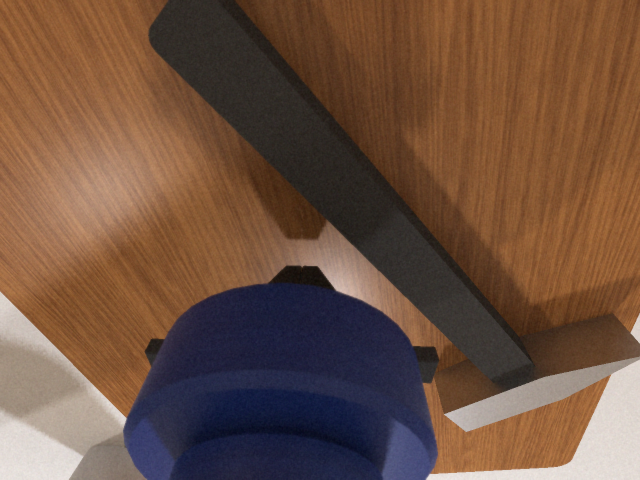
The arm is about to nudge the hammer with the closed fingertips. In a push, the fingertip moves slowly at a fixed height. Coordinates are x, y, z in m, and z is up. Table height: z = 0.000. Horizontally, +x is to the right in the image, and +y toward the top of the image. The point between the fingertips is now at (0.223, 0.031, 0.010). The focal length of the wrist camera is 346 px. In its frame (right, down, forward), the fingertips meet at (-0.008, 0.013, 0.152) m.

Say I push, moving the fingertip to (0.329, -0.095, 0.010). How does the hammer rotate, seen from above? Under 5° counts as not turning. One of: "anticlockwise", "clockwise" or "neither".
anticlockwise

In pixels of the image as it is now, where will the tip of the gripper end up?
(473, 422)

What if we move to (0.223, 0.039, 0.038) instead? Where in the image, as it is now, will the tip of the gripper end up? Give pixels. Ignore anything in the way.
(295, 301)

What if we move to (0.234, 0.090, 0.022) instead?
(331, 150)
